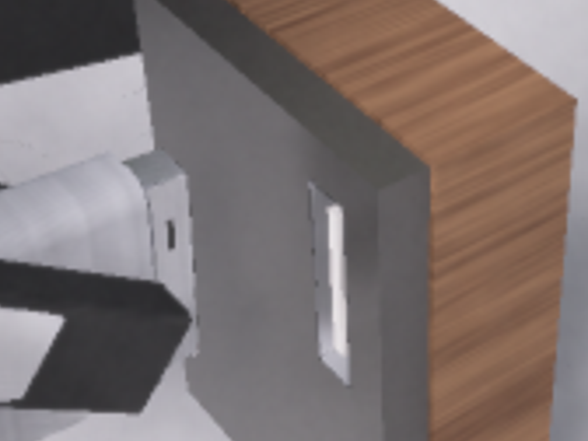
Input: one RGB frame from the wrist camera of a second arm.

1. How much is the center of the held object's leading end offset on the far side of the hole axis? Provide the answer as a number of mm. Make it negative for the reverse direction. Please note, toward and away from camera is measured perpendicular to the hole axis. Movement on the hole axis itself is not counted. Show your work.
Leading end at (181,253), hole at (330,287)
Gap along the axis ≈ 11.2 mm
Pushed straight in, it lands at (255,219)
Its miss has a component of 38.2 px away from the camera
Scale that way ≈ 2.92 px/mm
Offset = 38.2 / 2.92 = 13.1 mm
=> 13.1

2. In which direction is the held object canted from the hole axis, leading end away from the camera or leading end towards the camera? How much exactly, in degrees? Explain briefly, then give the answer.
If it were straight, the held object would be seen about 72° from end-on
It's seen about 69° from end-on
Its back end leans 72 - 69 = 3° towards the camera, so its leading end points away from the camera
=> 3 degrees away

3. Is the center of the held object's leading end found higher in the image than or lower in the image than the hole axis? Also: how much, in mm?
12.4 mm higher

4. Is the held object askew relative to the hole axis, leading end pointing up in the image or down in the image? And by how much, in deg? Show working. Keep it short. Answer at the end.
Leading end at (181,253)
10 mm back along its center line: (110,282)
If it were straight, that would be at (109,284)
The difference has a component of 1.7 px up in the image
At about 7.87 px/mm, that's 1.7 / 7.87 = 0.2 mm
Its back end leans asin(0.2 / 10) = 1° that way, so its leading end points down in the image
=> 1 degree down
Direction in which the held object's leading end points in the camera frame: [0.71, -0.32, 0.62]
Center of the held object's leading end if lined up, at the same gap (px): (254,325)
